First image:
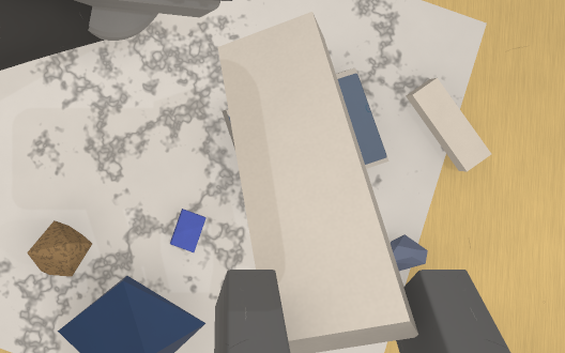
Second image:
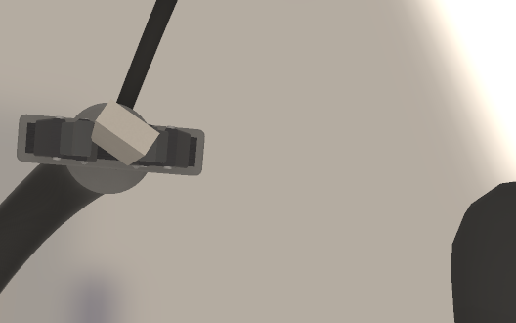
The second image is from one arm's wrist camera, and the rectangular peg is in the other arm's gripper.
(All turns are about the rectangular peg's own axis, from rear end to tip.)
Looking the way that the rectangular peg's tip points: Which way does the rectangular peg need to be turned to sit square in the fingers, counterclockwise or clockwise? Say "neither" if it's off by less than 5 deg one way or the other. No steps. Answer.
clockwise
